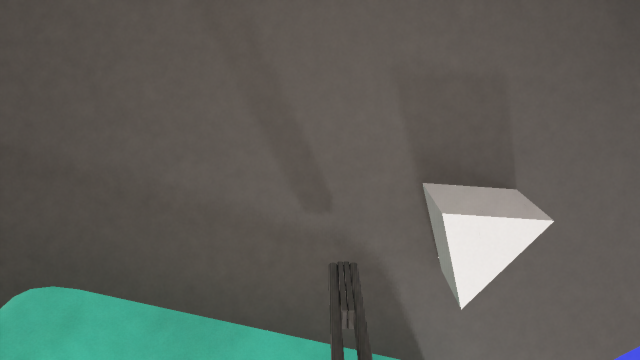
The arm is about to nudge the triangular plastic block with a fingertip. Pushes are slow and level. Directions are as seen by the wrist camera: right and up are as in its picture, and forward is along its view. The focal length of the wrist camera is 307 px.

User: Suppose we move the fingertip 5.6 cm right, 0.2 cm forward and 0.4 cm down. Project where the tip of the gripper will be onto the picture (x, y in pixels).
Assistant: (466, 277)

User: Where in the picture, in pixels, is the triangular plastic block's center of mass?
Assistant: (470, 232)

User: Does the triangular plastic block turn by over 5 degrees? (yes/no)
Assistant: yes

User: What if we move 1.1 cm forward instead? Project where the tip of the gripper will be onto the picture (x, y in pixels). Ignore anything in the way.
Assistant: (341, 263)
